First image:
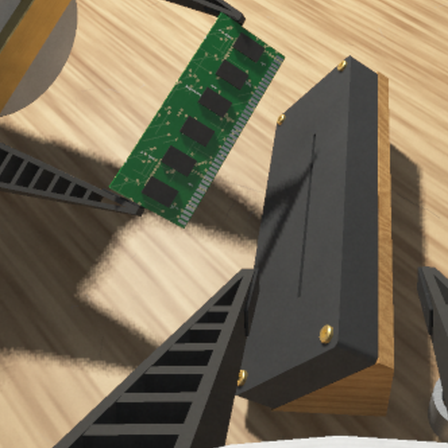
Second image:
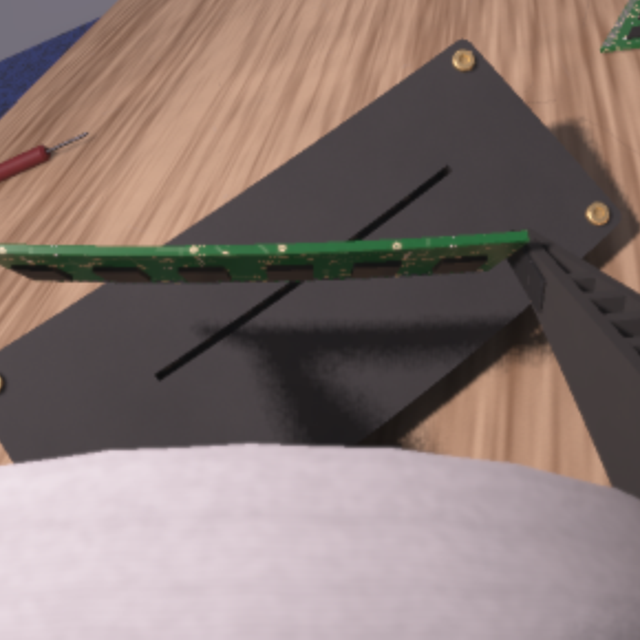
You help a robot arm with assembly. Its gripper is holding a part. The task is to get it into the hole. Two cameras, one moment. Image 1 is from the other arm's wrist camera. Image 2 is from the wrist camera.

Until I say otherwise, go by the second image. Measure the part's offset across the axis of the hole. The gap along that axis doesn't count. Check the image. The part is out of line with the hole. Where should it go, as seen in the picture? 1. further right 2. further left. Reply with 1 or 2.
1
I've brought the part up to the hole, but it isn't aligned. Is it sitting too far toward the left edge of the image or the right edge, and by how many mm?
The left edge, 12.2 mm
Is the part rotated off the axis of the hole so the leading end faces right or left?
Right
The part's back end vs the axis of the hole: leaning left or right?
Left
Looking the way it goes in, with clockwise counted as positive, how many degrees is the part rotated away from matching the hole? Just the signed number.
+35
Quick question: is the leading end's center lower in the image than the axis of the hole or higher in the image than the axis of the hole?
Lower
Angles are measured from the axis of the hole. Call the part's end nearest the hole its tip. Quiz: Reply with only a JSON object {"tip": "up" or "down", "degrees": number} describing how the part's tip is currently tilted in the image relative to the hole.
{"tip": "up", "degrees": 5}
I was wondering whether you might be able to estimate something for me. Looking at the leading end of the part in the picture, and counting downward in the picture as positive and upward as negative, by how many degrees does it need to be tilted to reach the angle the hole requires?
+5°
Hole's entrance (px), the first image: [307, 206]
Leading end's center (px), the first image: [237, 139]
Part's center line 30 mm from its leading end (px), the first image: [175, 100]
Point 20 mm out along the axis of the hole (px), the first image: [269, 186]
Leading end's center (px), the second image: [258, 278]
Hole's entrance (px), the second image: [310, 272]
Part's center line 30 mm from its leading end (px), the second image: [246, 253]
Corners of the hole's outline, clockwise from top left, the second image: [159, 370], [443, 168], [448, 174], [164, 378]
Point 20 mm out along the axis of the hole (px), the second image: [316, 251]
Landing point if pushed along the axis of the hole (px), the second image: [257, 313]
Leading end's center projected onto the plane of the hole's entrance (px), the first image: [309, 178]
